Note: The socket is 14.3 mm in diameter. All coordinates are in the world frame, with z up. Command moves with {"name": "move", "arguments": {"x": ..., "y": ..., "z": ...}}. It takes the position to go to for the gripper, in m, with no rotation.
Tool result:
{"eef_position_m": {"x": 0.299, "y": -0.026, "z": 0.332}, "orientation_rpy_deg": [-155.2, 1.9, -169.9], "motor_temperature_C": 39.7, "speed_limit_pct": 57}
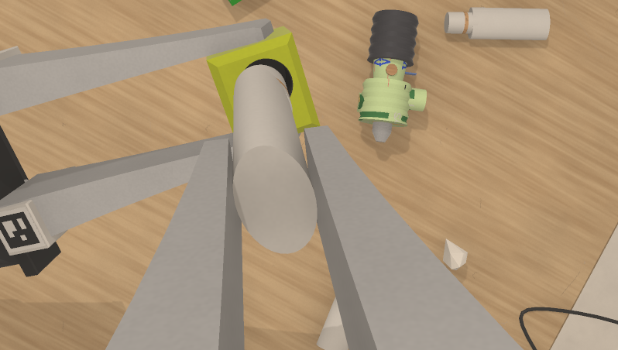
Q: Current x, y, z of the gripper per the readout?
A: {"x": 0.299, "y": -0.026, "z": 0.332}
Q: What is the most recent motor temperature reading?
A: 39.7 C
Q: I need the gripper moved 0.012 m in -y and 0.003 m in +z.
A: {"name": "move", "arguments": {"x": 0.299, "y": -0.038, "z": 0.335}}
